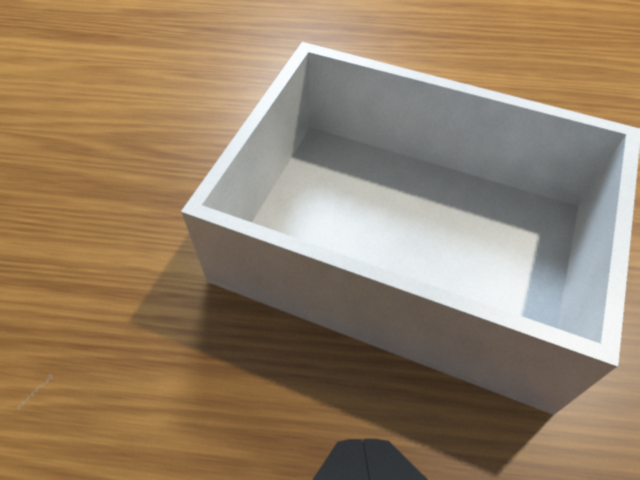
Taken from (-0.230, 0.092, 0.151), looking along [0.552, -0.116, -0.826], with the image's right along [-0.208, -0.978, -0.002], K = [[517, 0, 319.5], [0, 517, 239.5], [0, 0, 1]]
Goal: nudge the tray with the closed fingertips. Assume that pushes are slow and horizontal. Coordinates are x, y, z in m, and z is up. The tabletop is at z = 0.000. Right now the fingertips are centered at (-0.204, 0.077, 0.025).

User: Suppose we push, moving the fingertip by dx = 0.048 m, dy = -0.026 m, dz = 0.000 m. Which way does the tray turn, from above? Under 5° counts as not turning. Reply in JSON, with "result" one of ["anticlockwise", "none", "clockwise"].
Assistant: {"result": "none"}
